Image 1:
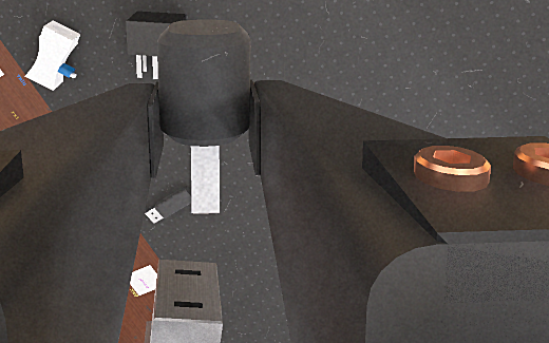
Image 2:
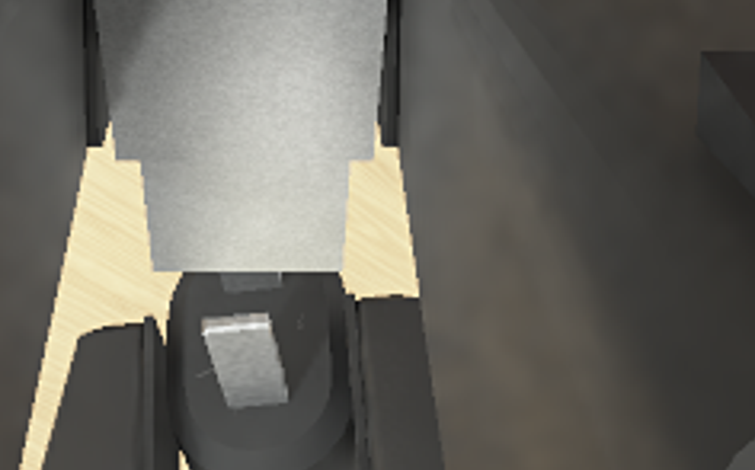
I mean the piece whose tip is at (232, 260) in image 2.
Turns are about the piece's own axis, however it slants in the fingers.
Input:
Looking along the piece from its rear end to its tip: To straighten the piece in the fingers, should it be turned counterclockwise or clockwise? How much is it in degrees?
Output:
0°
